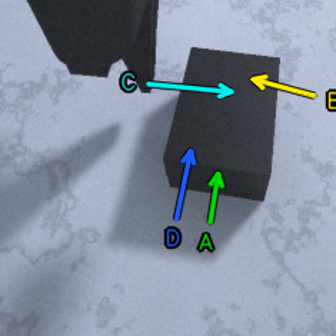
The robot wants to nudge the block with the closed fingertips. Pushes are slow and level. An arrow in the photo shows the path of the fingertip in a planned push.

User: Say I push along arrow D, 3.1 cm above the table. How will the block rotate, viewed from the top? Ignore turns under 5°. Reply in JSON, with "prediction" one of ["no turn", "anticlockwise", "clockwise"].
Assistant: {"prediction": "clockwise"}
